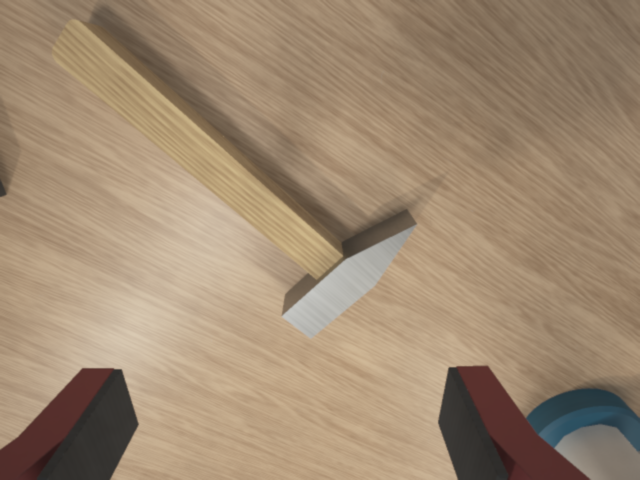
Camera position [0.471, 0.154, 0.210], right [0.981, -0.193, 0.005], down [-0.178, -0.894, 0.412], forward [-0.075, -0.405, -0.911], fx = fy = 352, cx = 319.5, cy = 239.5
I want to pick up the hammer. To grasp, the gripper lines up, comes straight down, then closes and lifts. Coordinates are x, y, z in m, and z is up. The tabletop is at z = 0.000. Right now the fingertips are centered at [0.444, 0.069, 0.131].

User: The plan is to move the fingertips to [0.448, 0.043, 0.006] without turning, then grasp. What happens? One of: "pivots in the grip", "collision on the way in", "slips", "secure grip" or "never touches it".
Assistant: secure grip
